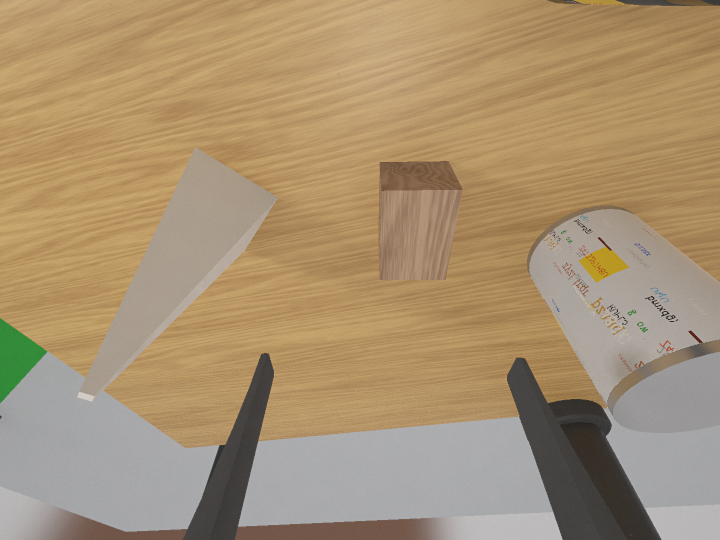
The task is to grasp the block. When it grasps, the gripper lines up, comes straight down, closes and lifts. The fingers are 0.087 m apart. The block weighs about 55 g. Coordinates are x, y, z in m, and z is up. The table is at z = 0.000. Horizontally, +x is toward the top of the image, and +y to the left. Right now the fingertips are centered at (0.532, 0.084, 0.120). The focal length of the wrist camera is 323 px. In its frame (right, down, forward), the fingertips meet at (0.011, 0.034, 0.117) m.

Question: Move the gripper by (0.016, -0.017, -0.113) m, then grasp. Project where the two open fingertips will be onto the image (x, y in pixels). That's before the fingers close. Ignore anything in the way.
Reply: (338, 186) and (483, 187)

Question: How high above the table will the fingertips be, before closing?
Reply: 0.007 m

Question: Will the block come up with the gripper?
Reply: Yes.

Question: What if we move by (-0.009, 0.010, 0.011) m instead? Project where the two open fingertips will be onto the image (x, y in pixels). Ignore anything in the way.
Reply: (240, 403) and (485, 407)

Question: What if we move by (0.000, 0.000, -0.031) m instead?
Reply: (287, 302) and (487, 305)

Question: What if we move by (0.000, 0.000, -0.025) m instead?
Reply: (284, 312) and (491, 315)

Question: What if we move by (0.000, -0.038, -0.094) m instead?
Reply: (373, 226) and (522, 227)
